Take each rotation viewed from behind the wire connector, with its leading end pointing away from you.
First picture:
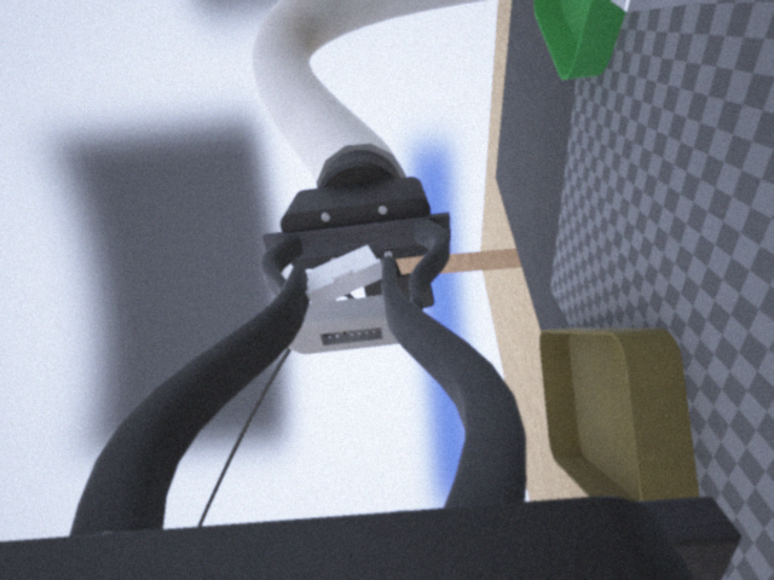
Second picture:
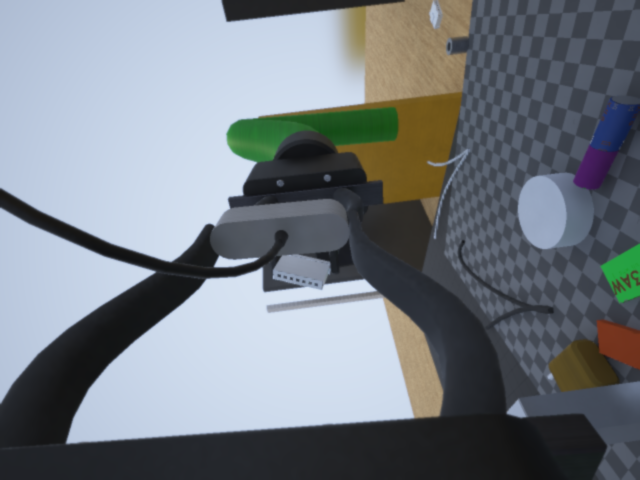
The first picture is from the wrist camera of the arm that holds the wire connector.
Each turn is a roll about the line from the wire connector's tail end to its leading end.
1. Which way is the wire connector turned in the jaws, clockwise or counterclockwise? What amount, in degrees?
13.1° counterclockwise
